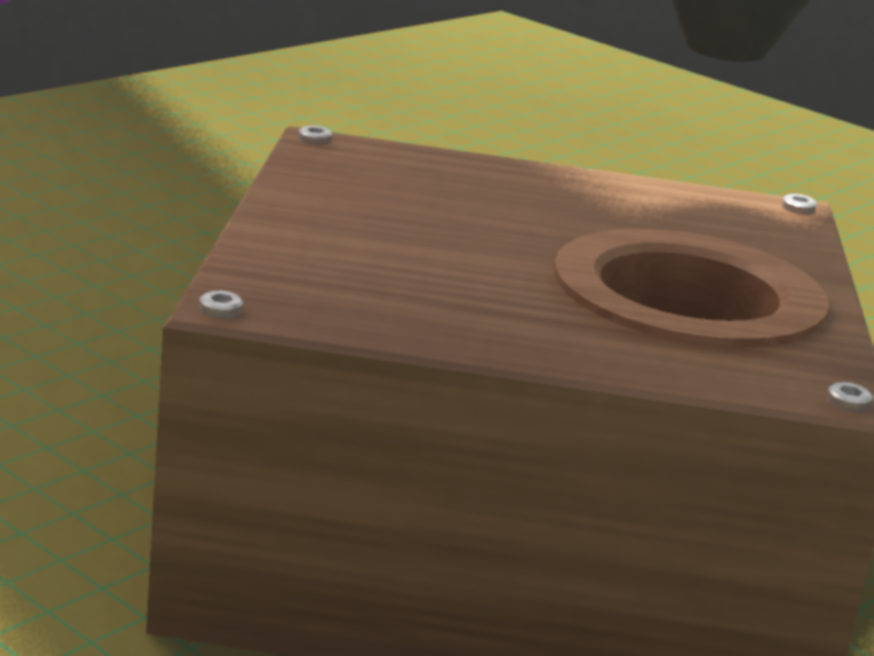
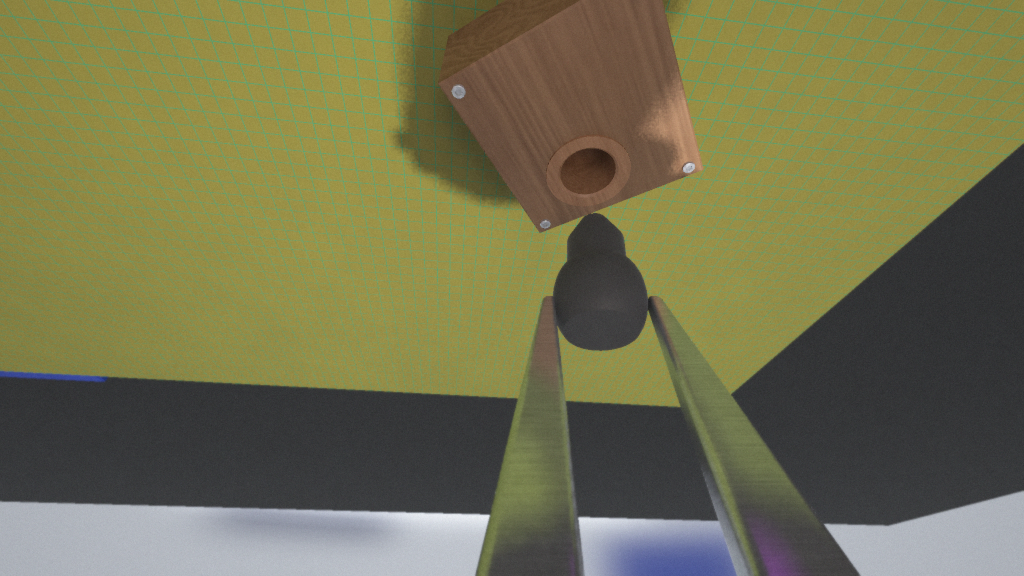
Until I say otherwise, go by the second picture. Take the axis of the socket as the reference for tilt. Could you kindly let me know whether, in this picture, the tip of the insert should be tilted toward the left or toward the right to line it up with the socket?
The tip should be tilted toward the left.
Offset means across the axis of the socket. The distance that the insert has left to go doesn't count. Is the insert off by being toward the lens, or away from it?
Toward the lens, 0.8 mm.
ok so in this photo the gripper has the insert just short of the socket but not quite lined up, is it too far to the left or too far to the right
too far to the left
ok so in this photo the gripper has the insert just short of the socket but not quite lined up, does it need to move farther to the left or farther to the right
farther to the right
